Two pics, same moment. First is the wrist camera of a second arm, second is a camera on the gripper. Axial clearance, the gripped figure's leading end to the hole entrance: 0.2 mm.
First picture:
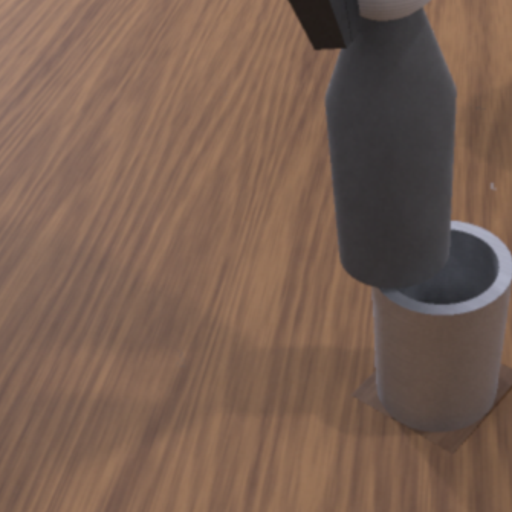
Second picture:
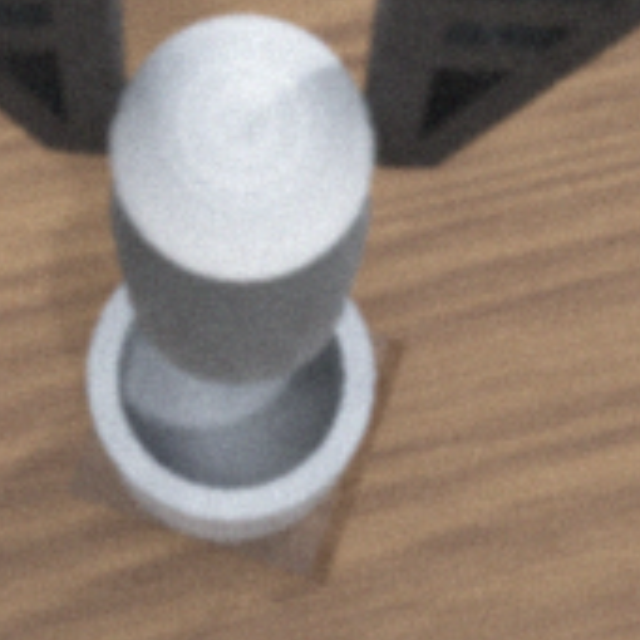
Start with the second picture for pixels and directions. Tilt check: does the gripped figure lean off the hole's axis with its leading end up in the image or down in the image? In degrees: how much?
0 degrees
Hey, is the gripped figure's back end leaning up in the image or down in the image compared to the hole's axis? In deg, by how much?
0 degrees
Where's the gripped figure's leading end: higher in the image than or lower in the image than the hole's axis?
Higher
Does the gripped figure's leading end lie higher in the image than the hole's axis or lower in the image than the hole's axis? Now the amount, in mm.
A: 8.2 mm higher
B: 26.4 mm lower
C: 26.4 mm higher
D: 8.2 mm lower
A
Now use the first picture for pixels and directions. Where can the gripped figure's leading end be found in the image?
[393, 253]
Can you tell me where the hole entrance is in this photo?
[441, 264]
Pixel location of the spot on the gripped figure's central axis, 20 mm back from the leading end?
[391, 149]
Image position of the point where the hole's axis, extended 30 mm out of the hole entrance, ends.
[449, 97]
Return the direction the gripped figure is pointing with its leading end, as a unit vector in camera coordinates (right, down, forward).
[0.11, 0.64, 0.76]
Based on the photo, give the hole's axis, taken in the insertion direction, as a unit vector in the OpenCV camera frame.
[0.10, 0.64, 0.76]
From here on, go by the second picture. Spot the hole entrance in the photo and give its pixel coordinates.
[230, 376]
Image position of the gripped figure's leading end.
[237, 273]
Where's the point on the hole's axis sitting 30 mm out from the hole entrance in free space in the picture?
[233, 325]
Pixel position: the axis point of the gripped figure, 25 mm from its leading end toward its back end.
[239, 217]
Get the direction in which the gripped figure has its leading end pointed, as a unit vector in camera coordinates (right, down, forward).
[0.00, 0.14, 0.99]
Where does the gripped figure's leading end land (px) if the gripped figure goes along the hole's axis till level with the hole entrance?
[237, 274]
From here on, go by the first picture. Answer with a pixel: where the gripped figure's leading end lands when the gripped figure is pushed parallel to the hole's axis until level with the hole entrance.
[393, 254]
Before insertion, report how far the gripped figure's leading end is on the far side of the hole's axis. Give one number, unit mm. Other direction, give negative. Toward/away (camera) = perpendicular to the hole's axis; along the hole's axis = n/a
2.7
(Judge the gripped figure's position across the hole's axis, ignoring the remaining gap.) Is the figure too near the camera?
No
